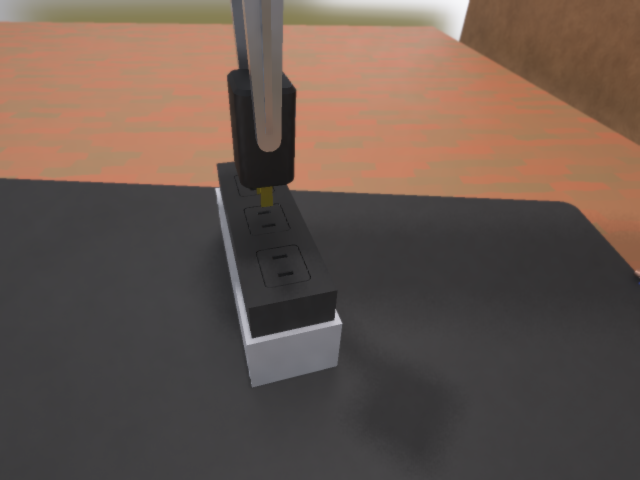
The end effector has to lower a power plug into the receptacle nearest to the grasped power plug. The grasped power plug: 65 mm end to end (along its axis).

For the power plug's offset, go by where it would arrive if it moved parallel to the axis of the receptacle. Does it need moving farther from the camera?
No.
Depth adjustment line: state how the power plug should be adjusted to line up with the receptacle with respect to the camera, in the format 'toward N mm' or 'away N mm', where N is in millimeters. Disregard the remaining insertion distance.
toward 2.7 mm
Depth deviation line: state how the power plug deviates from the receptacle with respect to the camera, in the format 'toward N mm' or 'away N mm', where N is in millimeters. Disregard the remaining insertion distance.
away 2.7 mm
